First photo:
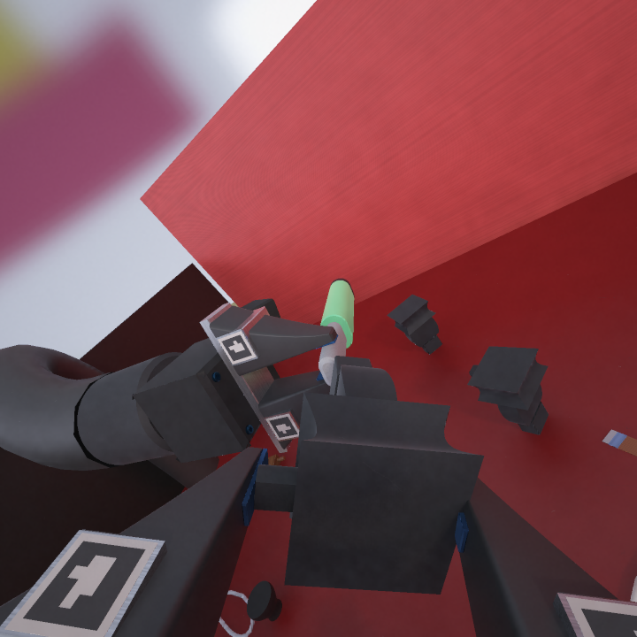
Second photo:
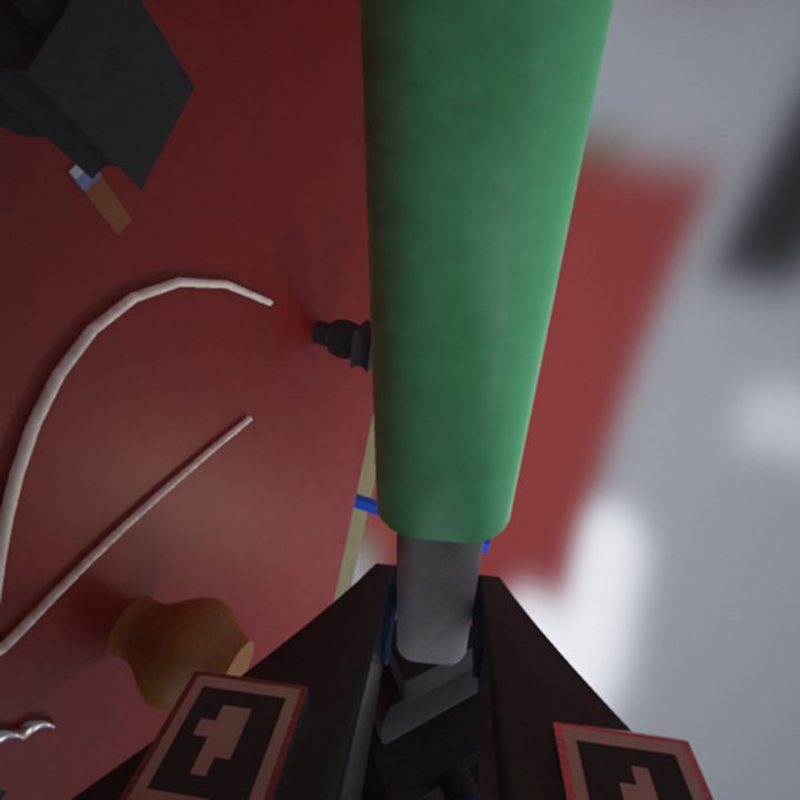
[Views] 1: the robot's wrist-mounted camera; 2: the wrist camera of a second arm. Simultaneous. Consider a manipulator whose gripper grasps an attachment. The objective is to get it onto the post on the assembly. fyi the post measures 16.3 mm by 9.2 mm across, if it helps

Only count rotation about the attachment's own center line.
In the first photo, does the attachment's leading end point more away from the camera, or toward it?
Away

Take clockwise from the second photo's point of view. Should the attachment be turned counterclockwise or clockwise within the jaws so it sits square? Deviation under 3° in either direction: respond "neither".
Clockwise

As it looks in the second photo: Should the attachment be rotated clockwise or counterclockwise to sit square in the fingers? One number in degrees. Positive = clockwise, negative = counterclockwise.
6

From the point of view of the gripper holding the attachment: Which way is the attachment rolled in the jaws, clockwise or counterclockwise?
Clockwise

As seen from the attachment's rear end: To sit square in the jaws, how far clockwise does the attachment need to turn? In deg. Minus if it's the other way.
-6
